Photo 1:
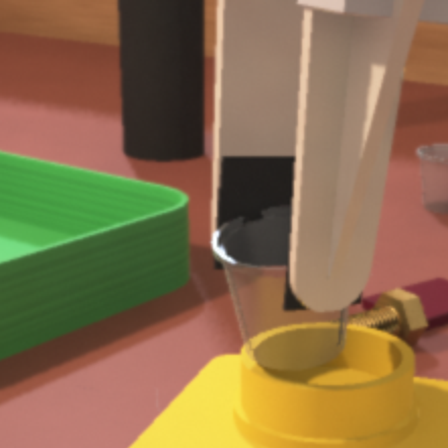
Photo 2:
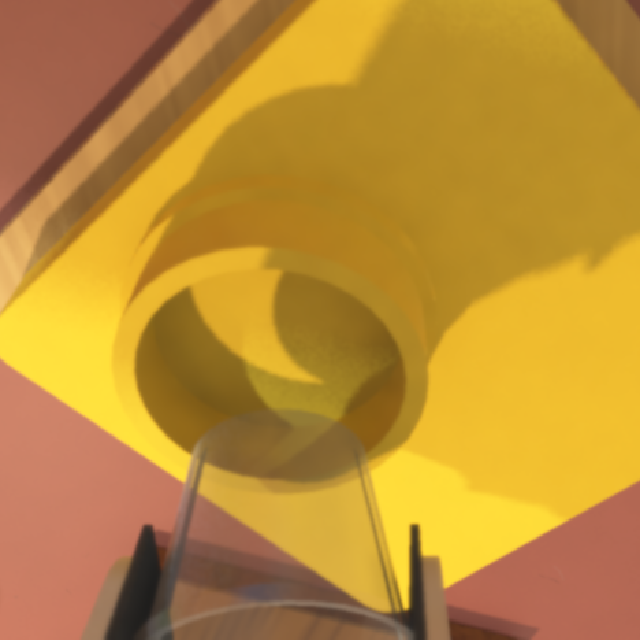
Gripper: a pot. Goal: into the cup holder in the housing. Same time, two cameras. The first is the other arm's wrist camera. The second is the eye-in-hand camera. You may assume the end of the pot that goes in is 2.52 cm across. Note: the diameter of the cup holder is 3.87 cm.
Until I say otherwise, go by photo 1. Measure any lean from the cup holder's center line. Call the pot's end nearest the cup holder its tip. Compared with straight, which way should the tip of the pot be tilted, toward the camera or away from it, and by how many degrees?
Toward the camera, 9°
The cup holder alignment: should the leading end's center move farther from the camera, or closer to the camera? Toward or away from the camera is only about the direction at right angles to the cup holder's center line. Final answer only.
farther
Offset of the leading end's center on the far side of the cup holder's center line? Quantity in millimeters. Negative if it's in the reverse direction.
-6.5
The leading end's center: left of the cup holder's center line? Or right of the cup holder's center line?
left
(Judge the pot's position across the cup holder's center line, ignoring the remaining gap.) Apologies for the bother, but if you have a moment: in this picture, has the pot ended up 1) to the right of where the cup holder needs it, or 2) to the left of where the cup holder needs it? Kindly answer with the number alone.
2
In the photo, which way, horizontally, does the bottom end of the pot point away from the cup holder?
Right
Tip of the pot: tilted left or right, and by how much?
Right by 5°
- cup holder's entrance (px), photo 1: (328, 354)
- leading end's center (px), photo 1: (295, 343)
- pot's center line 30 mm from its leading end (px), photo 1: (286, 235)
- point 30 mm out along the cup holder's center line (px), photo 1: (331, 243)
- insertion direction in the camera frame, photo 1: [-0.05, 0.94, 0.34]
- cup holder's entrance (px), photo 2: (270, 384)
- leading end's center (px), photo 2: (279, 465)
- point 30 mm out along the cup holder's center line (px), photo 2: (243, 554)
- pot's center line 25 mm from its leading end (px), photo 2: (279, 632)
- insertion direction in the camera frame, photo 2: [0.01, -0.57, 0.82]
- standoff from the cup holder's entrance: 5.6 mm
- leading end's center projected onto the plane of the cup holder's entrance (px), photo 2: (282, 438)
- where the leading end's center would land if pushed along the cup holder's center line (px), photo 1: (295, 363)
